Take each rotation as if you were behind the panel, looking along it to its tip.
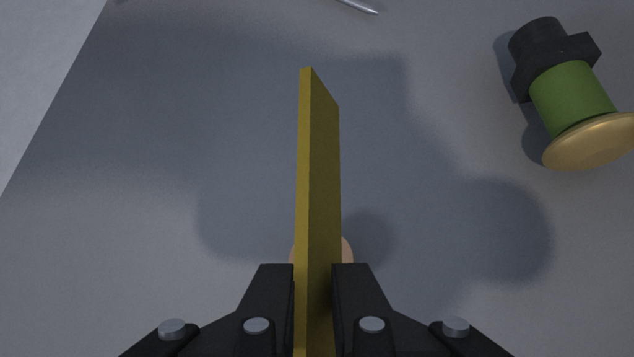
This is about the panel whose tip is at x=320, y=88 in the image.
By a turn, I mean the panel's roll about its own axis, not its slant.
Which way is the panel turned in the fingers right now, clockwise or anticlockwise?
Anticlockwise
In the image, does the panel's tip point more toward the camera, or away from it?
Away
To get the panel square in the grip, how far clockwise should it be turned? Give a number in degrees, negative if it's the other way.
24.5
